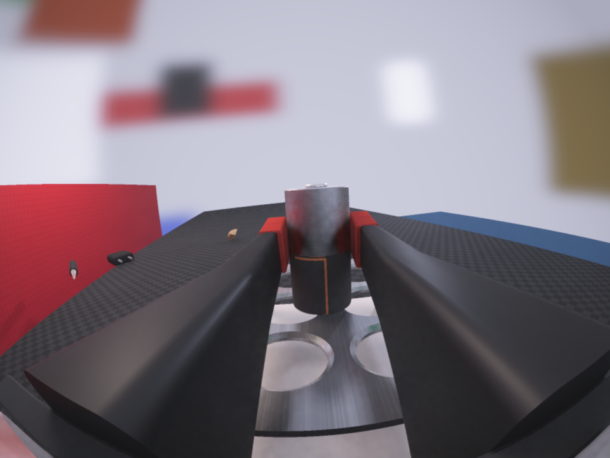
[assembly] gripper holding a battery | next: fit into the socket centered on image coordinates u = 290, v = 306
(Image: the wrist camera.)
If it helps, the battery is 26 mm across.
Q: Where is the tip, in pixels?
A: (322, 301)
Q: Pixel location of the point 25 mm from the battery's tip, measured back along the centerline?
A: (319, 247)
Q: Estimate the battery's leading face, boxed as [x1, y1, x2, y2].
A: [293, 289, 351, 315]
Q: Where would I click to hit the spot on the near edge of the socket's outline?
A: (290, 321)
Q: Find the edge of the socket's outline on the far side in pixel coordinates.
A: (291, 293)
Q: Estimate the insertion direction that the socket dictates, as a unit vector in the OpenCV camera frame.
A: [0.08, 0.98, 0.18]
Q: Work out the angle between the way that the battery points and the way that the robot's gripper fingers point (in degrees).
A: 97.9 deg
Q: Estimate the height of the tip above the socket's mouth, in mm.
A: 1.8 mm
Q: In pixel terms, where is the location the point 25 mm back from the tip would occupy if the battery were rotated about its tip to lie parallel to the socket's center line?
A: (318, 247)
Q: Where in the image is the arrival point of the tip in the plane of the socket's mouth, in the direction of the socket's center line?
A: (322, 304)
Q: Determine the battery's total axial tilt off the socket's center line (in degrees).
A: 1.0 deg
